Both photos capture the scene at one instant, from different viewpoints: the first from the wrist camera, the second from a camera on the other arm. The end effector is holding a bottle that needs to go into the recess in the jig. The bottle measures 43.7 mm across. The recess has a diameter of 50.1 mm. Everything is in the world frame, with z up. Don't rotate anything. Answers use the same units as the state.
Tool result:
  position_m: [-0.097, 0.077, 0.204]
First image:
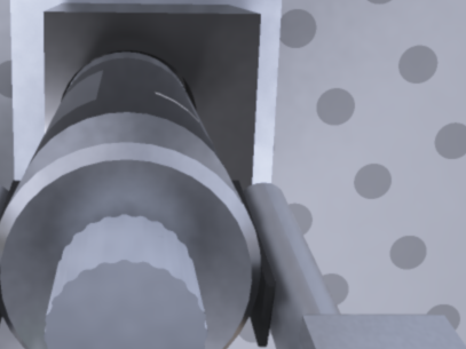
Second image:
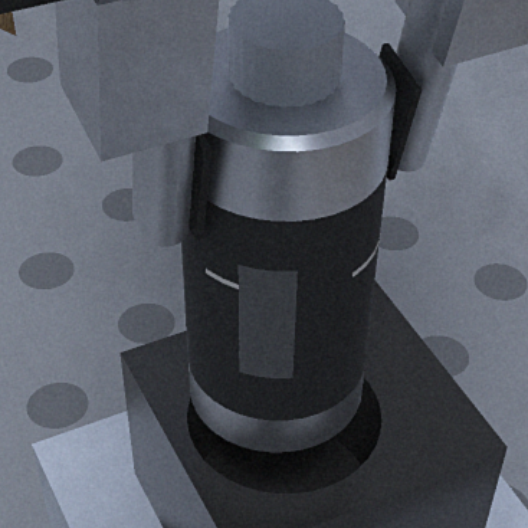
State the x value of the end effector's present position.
-0.097
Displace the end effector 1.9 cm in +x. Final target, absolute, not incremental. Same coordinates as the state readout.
[-0.078, 0.077, 0.204]
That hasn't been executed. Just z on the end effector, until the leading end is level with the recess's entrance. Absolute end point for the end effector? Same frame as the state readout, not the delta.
[-0.097, 0.077, 0.198]
